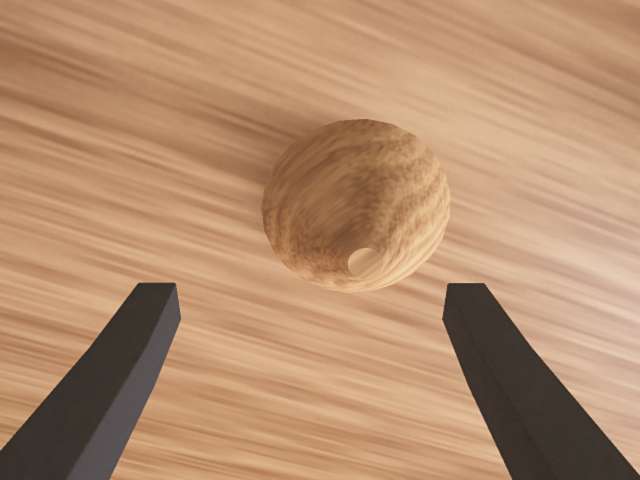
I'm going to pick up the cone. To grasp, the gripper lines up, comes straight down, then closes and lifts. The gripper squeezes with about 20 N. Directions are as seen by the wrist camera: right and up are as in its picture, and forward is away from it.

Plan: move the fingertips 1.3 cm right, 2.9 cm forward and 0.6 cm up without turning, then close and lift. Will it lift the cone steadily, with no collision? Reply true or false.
false

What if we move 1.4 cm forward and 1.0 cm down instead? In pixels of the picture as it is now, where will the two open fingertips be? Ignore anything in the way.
(193, 332) and (431, 332)

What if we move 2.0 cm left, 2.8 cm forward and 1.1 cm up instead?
(138, 250) and (353, 251)

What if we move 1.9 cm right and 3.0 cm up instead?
(257, 176) and (522, 177)

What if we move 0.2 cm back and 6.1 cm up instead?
(176, 39) and (447, 42)

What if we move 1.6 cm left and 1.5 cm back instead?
(79, 310) and (384, 311)

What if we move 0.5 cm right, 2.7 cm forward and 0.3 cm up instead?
(221, 280) and (437, 280)

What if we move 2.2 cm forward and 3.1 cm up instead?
(201, 183) and (424, 184)

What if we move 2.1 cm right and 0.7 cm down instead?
(266, 333) and (531, 333)
